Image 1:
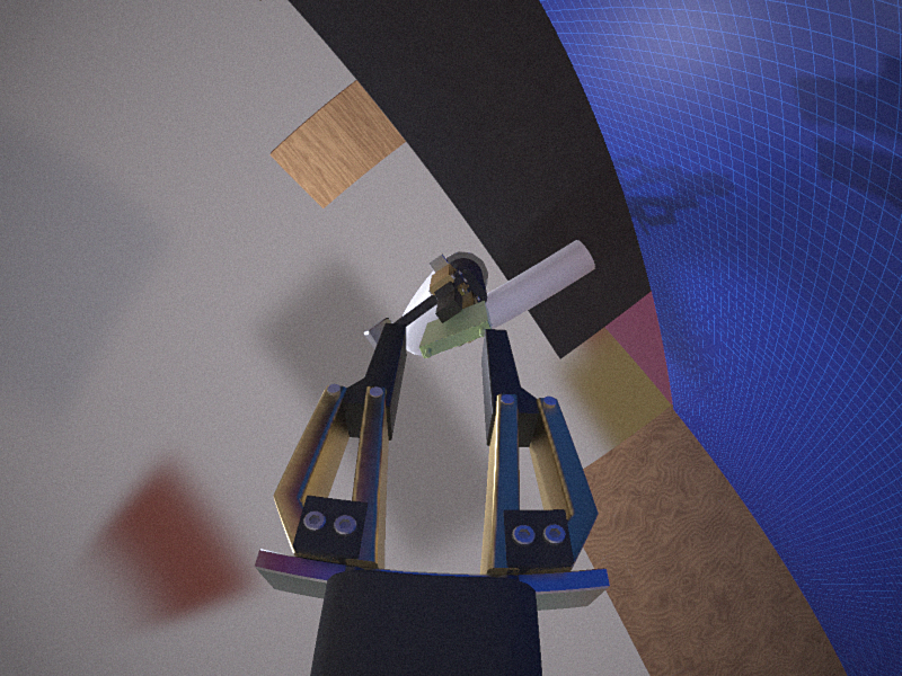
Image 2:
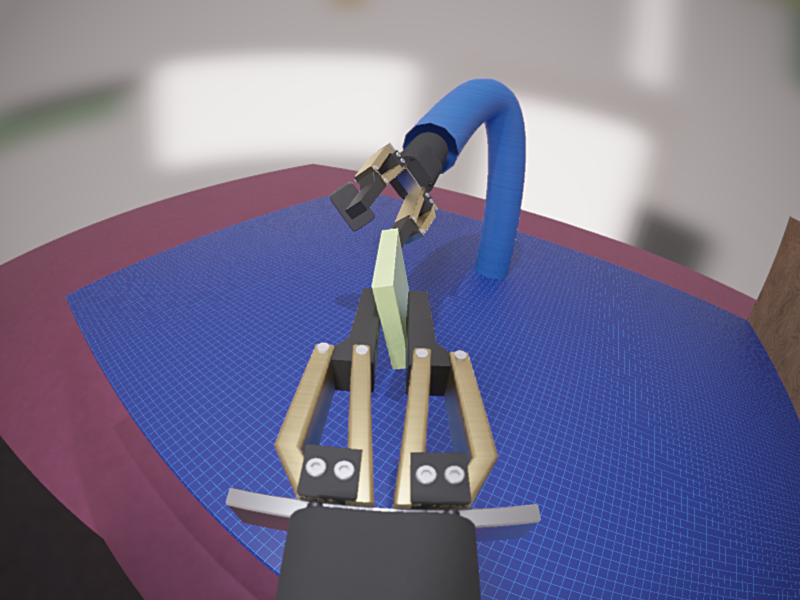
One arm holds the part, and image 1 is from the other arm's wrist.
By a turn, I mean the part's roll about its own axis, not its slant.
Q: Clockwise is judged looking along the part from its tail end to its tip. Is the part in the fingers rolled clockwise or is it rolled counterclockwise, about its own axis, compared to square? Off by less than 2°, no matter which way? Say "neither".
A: counterclockwise

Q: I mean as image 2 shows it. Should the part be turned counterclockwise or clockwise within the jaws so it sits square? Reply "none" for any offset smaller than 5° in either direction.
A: clockwise

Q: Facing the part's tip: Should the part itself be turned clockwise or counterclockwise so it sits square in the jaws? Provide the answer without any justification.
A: counterclockwise
